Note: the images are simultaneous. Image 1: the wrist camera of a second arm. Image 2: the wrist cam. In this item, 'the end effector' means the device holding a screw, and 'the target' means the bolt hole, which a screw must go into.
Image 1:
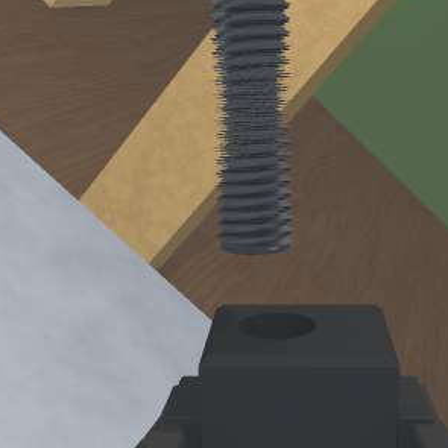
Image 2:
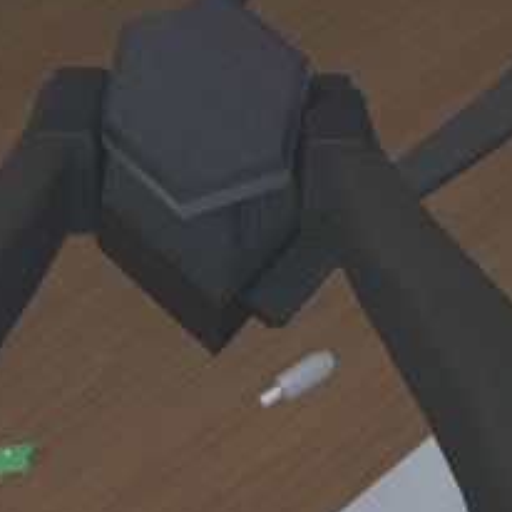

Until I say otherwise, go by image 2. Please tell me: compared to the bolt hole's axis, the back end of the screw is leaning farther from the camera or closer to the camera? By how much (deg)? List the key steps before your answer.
If it were straight, the screw would be seen about 15° from end-on
It's seen about 11° from end-on
Its back end leans 15 - 11 = 4° closer to the camera, so its tip points farther from the camera
Answer: closer, 4°

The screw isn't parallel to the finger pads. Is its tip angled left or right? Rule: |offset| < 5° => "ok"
ok

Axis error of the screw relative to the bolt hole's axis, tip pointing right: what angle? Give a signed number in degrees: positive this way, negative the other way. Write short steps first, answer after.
Tip at (221, 212)
50 mm back along its center line: (211, 144)
If it were straight, that would be at (228, 122)
The difference has a component of 15.4 px left
At about 6.81 px/mm, that's 15.4 / 6.81 = 2.3 mm
Its back end leans asin(2.3 / 50) = 3° that way, so its tip points right
Answer: 3

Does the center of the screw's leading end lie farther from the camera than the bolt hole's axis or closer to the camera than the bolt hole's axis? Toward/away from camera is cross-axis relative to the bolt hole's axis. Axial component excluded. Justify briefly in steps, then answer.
Image 2: tip at (221, 212), bolt hole at (219, 198)
Image 1: tip at (255, 248), bolt hole at (277, 325)
Let g be the gap along the axis, d the offset away from image 2's camera, and s the offset to the right in image 2
s ≈ 0.5 mm
In image 2 it looks -2.5 mm out along the axis: 0.27 g + 0.96 d = -2.5
In image 1 it looks 16.0 mm out along the axis: 0.94 g - 0.28 d - 0.2 s = 16.0
Solving: g = 15.1 mm, d = -6.8 mm
Answer: closer
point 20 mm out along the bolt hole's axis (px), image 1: (276, 231)
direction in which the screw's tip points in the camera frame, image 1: [0.01, 0.97, 0.26]
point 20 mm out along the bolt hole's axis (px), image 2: (222, 168)
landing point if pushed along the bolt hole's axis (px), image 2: (219, 232)
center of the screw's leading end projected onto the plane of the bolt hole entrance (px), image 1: (256, 317)

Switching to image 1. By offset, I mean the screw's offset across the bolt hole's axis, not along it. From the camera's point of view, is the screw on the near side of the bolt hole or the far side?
The far side.

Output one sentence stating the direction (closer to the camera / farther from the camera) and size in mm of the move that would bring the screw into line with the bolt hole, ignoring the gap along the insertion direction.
Move it 5.4 mm closer to the camera.
